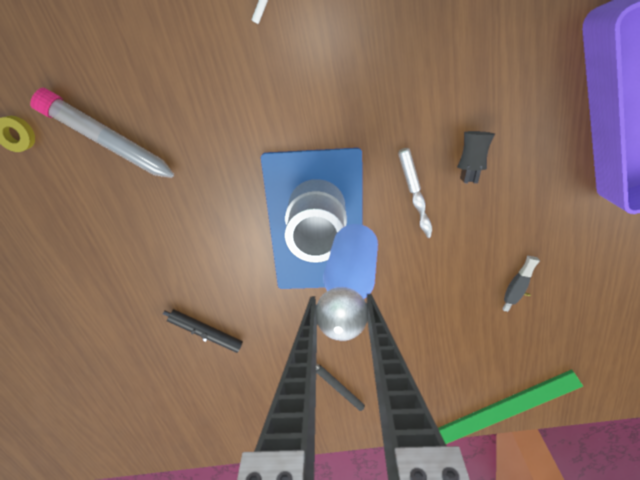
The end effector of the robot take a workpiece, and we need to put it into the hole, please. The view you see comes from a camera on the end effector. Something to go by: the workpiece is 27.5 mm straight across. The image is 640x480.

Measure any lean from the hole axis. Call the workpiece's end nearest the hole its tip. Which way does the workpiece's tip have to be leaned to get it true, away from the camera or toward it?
Toward

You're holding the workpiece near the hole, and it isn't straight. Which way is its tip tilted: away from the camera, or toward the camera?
away

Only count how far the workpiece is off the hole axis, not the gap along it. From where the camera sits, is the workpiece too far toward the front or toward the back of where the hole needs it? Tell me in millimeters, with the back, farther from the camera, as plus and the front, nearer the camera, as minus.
-2.8 mm

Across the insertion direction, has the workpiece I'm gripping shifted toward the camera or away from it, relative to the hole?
It has shifted toward the camera.

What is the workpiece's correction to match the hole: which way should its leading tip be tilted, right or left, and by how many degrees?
Left, 9 degrees

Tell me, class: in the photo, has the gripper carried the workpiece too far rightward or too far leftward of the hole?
It has carried it too far rightward.
